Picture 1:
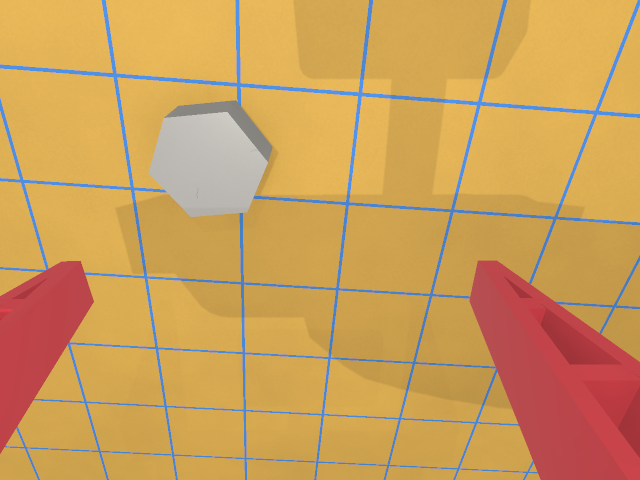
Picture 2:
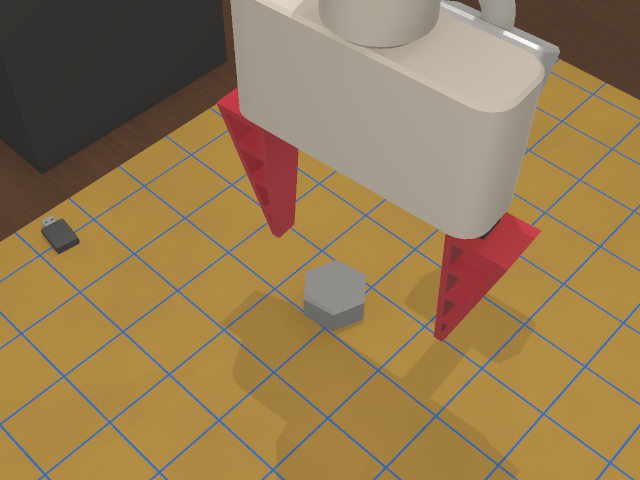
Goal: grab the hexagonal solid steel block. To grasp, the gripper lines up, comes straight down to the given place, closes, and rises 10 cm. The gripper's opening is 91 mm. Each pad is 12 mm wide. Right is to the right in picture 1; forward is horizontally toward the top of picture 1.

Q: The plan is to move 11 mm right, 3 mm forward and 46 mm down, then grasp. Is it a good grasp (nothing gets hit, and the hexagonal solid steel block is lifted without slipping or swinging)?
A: No.

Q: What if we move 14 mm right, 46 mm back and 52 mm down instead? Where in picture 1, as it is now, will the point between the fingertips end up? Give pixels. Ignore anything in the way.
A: (332, 300)

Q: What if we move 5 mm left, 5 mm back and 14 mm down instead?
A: (266, 265)

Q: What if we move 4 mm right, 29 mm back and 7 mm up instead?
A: (299, 391)

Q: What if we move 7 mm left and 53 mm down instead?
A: (272, 190)

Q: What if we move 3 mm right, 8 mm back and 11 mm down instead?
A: (297, 281)
